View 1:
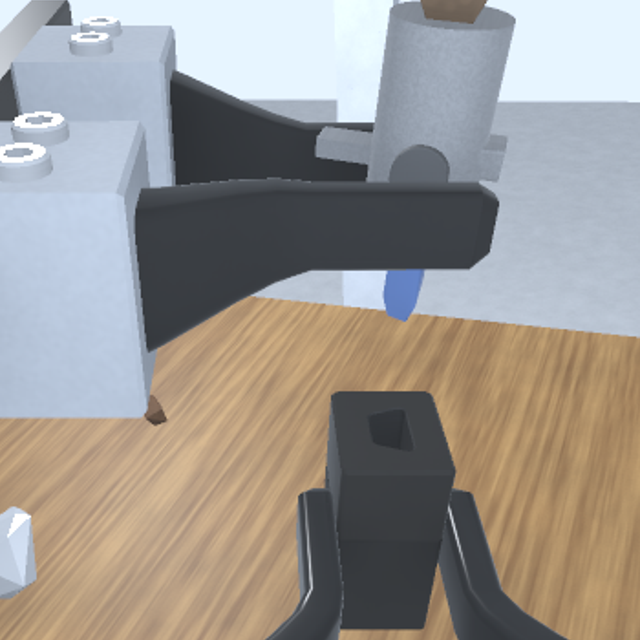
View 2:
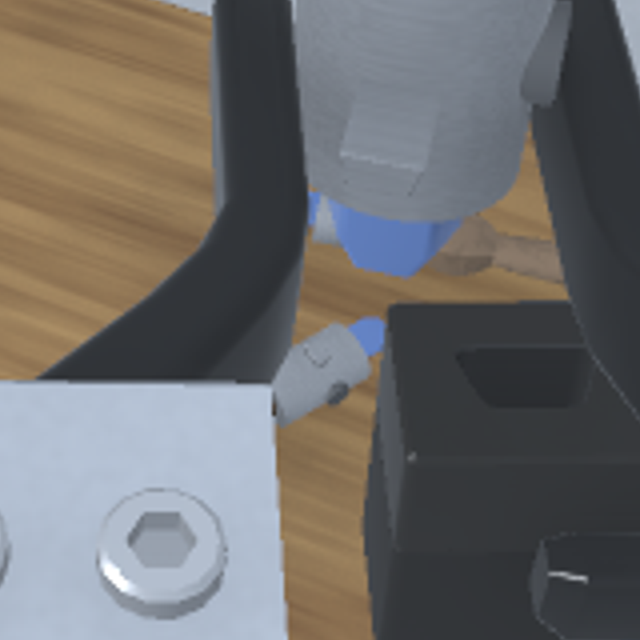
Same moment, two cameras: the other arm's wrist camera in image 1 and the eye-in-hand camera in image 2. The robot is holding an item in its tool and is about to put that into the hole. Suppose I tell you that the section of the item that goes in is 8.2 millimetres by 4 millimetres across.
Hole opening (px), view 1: (390, 428)
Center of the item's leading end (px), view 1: (398, 310)
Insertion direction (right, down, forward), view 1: [0.00, 0.76, 0.65]
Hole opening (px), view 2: (529, 375)
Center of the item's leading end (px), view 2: (385, 258)
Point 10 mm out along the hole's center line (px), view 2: (550, 275)
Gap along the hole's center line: 10.4 mm
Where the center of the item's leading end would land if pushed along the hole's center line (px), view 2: (373, 362)
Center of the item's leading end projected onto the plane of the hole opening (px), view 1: (389, 384)
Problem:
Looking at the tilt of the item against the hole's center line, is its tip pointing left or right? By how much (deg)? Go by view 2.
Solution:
1° left
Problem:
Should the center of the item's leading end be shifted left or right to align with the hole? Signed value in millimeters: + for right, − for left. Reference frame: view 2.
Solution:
+9.9
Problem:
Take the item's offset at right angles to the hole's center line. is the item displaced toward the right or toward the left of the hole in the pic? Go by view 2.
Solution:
toward the left
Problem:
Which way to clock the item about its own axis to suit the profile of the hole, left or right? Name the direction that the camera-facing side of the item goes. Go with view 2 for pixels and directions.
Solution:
Right
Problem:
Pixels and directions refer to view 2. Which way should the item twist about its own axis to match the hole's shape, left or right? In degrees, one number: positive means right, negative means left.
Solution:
+16
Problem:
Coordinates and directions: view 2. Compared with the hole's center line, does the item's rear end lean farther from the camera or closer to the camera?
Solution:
Farther
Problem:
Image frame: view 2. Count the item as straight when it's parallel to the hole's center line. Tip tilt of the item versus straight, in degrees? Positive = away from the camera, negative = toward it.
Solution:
-3°
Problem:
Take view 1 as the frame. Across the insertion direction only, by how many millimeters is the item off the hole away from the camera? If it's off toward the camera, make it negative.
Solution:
+10.0 mm
